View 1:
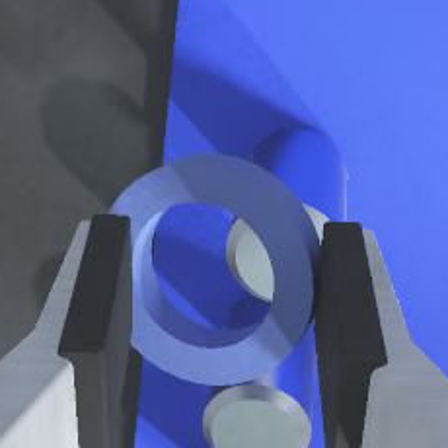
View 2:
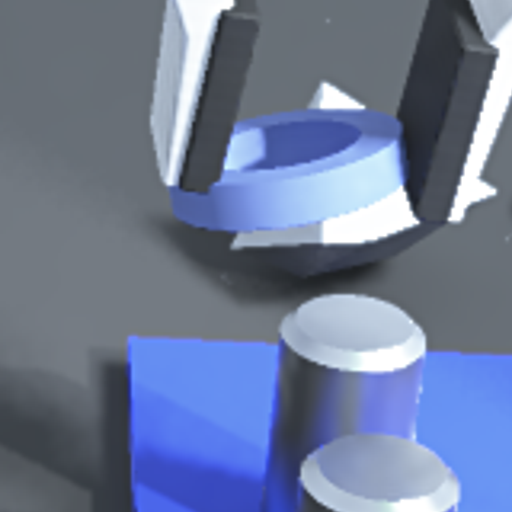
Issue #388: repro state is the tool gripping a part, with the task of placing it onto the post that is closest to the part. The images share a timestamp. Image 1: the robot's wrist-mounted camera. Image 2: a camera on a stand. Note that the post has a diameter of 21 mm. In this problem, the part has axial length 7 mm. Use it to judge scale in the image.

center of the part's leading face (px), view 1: [217, 260]
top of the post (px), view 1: [284, 260]
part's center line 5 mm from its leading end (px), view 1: [205, 271]
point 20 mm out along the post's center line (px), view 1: [274, 328]
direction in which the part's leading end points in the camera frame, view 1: [0.33, -0.16, 0.93]
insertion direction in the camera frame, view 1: [0.12, -0.37, 0.92]
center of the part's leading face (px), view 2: [290, 191]
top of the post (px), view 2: [354, 322]
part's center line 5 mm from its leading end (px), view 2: [285, 157]
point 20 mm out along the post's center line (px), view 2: [370, 197]
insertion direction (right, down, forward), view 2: [-0.10, 0.89, 0.44]
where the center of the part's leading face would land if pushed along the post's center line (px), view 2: [279, 292]
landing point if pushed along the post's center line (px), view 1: [231, 210]

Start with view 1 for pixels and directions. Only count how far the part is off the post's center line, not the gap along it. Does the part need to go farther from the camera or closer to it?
Farther from the camera, by 7.4 mm.

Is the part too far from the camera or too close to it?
Too close to the camera, by 7.4 mm.

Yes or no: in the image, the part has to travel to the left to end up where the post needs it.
No

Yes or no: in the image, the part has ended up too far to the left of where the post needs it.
Yes

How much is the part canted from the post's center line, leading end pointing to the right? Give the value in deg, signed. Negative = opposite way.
14

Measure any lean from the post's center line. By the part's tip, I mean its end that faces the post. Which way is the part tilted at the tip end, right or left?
Right

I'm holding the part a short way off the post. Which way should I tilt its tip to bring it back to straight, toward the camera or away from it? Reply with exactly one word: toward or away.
toward

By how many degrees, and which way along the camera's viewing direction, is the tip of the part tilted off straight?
9° away from the camera
